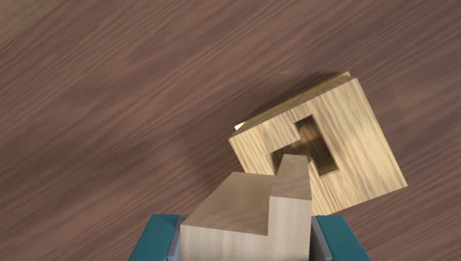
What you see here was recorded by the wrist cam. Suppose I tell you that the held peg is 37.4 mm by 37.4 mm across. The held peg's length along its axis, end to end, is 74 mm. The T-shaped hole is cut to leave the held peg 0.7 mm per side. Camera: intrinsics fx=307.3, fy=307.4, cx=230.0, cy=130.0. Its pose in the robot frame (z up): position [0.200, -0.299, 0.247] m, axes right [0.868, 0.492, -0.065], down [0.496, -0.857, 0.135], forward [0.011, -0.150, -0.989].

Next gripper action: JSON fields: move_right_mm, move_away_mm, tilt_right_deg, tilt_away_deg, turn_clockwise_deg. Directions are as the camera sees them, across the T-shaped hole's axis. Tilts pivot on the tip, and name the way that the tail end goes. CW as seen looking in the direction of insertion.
{"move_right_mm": 13.8, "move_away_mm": -7.5, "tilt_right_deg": 2, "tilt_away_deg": 7, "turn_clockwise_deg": -29}

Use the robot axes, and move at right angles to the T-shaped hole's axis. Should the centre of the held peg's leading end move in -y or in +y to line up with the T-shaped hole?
+y

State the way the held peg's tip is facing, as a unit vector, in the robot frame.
[0.16, 0.03, -0.99]

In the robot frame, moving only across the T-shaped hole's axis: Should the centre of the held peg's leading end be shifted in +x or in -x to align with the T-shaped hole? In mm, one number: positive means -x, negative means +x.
-9

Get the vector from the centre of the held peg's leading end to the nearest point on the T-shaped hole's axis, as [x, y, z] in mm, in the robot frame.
[9.3, 12.4, 2.5]

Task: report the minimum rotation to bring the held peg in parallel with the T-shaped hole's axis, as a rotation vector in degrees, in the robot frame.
[6, 4, 1]

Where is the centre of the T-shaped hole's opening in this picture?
(296, 154)

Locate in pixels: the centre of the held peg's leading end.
(267, 188)

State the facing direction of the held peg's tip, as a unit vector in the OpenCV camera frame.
[0.22, -0.08, 0.97]

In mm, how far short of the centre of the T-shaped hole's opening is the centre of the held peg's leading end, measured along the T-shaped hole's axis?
43 mm

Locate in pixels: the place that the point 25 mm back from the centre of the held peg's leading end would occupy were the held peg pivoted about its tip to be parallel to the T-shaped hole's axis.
(262, 210)

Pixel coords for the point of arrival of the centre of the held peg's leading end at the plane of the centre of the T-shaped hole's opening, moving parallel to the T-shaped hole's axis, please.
(273, 163)
